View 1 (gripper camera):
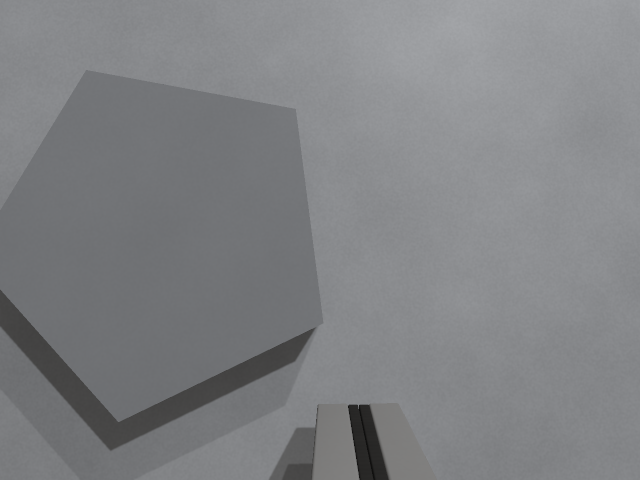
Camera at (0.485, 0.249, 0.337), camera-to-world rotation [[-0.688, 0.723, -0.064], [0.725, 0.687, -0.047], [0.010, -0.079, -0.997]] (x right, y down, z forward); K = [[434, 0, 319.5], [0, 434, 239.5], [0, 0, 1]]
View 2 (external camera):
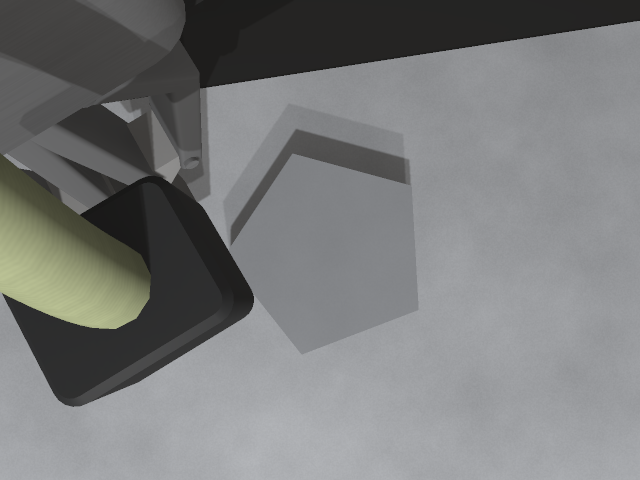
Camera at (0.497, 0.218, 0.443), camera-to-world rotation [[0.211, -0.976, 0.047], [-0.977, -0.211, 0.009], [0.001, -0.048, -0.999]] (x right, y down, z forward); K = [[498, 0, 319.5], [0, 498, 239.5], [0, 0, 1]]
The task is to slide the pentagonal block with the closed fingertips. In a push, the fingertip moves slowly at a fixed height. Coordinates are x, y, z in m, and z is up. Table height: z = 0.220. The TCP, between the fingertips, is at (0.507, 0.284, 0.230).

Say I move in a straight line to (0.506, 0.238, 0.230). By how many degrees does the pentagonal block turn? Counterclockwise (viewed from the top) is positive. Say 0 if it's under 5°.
0

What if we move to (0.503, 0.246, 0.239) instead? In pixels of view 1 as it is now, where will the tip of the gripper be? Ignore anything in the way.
(252, 324)
